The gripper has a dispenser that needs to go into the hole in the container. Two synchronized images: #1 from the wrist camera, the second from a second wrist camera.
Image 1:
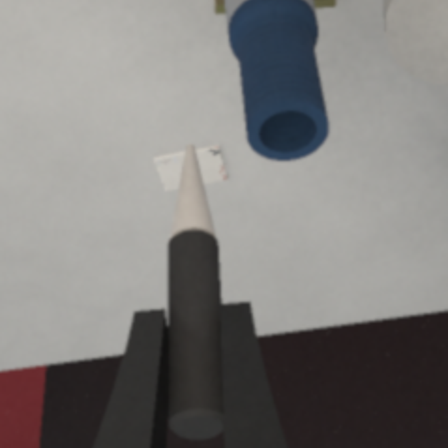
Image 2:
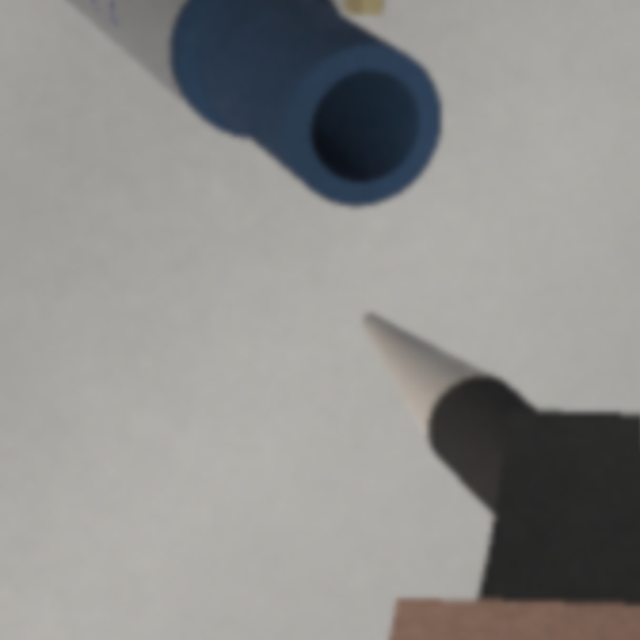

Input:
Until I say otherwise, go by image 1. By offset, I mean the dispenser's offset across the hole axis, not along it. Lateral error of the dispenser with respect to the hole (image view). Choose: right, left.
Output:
Left
